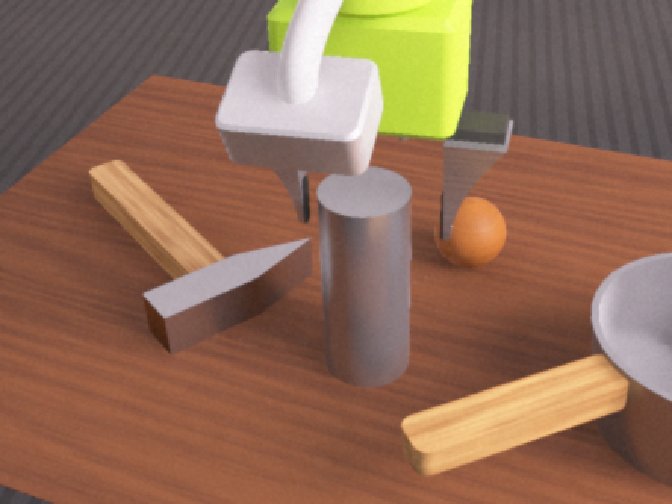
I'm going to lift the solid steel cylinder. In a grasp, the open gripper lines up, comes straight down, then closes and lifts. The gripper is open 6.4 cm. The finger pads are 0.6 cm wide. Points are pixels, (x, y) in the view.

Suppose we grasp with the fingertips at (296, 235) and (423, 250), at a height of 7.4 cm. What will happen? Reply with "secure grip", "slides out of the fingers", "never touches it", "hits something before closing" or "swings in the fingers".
secure grip
